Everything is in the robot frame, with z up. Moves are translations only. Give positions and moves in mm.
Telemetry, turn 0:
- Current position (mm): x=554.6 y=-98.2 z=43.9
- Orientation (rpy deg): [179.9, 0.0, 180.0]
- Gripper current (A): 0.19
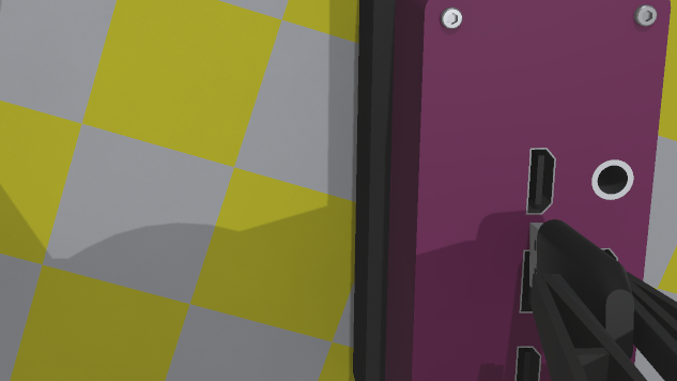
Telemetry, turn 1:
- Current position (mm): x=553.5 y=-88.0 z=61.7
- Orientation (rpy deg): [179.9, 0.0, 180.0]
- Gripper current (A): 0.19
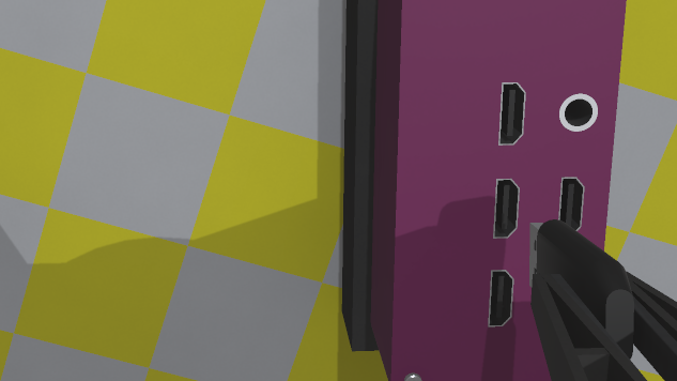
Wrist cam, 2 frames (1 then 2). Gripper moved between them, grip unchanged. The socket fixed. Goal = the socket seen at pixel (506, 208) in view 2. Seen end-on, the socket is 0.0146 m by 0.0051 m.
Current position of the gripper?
x=553.5 y=-88.0 z=61.7

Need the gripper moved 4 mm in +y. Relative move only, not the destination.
x=0.0 y=4.0 z=0.0

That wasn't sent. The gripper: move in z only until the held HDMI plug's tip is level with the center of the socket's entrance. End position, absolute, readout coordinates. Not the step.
x=553.5 y=-88.0 z=42.6

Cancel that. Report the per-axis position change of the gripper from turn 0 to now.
x=-1.1 y=10.2 z=17.8

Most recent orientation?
[179.9, 0.0, 180.0]
